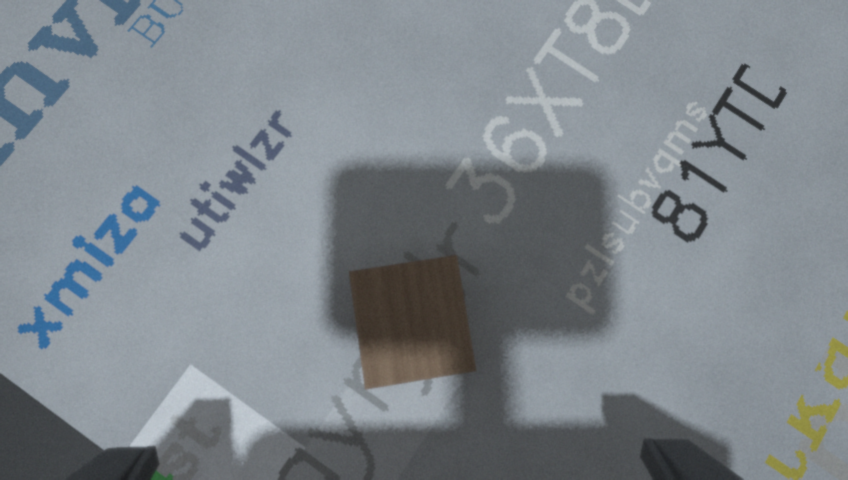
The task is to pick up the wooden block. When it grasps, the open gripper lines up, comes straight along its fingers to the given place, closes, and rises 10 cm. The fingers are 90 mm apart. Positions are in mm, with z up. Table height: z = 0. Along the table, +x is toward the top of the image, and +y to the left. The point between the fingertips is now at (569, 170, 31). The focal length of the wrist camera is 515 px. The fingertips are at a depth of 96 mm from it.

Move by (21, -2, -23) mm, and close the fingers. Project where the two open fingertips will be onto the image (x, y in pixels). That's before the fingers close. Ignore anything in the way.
(222, 335) and (601, 333)

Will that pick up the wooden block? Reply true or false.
true

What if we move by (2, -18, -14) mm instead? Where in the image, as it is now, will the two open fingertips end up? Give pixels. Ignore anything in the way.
(278, 423) and (693, 418)

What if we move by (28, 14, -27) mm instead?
(158, 302) and (527, 301)
